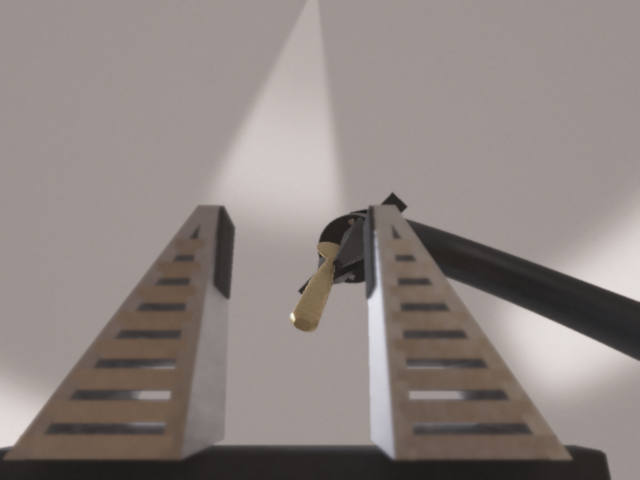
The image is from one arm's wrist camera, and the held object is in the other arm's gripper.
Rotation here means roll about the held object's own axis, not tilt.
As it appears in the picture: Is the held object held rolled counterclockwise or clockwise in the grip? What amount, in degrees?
20° counterclockwise
